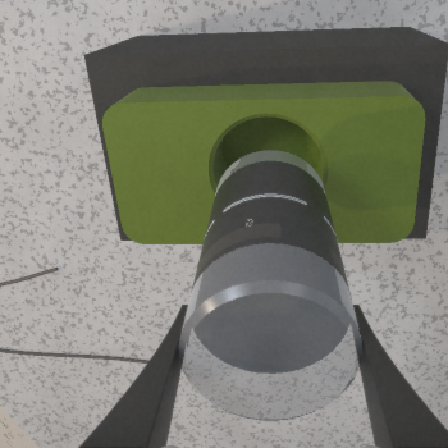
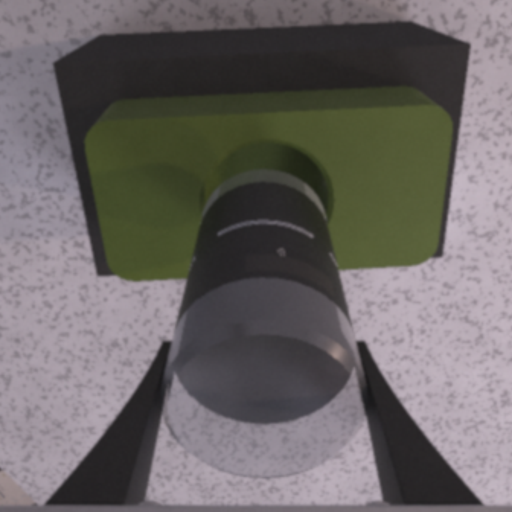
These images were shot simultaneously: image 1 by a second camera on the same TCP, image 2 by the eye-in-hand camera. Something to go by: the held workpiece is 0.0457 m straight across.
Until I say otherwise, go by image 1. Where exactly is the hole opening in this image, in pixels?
(267, 172)
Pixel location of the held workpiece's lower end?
(270, 199)
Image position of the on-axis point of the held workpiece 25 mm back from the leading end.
(270, 229)
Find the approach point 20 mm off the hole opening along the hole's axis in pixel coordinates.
(265, 190)
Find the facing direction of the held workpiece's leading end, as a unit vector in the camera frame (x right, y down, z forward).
[0.00, -0.44, 0.90]
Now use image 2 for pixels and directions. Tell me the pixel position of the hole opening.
(267, 204)
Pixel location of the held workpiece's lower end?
(263, 225)
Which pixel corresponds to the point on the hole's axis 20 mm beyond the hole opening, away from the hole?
(269, 226)
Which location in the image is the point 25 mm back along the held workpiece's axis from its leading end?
(263, 259)
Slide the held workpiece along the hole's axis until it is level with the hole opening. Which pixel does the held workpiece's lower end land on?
(261, 198)
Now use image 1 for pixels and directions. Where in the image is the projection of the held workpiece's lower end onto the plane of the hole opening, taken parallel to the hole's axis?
(273, 177)
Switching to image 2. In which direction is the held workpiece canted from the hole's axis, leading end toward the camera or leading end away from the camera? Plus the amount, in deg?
1° away
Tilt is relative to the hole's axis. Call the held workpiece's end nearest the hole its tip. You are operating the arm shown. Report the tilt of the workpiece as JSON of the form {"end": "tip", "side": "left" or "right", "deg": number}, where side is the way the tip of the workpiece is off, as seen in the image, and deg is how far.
{"end": "tip", "side": "right", "deg": 3}
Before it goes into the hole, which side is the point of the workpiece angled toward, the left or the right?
It's angled toward the right.
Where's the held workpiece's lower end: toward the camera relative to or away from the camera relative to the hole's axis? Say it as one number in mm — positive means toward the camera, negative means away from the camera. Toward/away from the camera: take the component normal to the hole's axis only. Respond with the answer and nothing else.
+2.8
